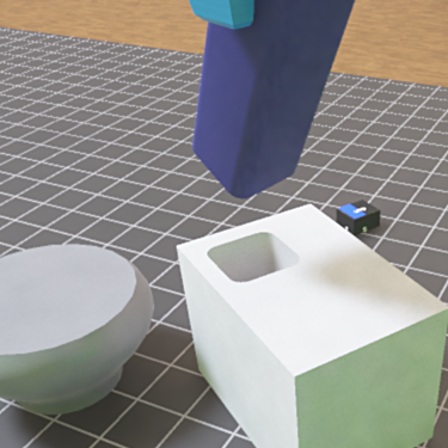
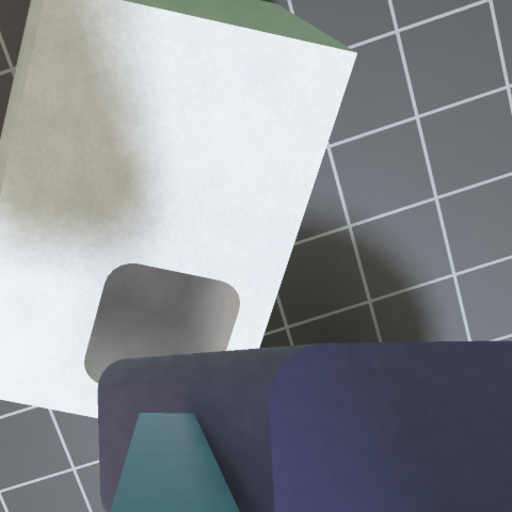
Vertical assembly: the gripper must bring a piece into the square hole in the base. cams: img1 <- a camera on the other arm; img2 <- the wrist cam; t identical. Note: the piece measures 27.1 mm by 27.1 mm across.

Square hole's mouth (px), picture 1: (253,255)
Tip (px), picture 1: (245,156)
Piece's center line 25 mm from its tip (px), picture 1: (258,100)
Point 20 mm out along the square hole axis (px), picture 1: (248,205)
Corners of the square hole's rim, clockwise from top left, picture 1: (201,250), (268,228), (306,261), (235,286)
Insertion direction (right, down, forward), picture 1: [0.01, 0.79, 0.62]
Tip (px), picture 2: (179,440)
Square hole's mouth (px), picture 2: (161,333)
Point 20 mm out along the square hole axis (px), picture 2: (175,384)
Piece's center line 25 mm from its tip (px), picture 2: (224,451)
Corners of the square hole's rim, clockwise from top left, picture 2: (111,258), (247,286), (208,405), (78,380)
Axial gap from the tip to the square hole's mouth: 36.5 mm
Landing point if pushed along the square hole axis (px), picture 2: (152,339)
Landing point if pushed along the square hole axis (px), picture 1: (254,252)
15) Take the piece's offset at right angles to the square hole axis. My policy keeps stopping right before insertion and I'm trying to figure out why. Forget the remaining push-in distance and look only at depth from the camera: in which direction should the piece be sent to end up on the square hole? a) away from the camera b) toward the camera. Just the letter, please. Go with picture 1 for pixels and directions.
b
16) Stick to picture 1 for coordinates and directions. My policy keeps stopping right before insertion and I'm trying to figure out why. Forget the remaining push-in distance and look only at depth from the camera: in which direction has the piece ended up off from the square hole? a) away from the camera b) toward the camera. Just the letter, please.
a
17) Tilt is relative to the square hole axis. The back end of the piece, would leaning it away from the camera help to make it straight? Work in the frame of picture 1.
Yes
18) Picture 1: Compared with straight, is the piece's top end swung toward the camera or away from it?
The top end is swung toward the camera.
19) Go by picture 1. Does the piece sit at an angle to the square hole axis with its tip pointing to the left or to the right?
Left
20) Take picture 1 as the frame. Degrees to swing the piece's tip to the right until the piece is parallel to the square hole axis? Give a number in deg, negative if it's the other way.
12
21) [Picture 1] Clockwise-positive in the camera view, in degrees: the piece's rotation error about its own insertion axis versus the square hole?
-12°
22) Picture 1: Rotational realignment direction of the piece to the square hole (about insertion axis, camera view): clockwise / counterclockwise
clockwise
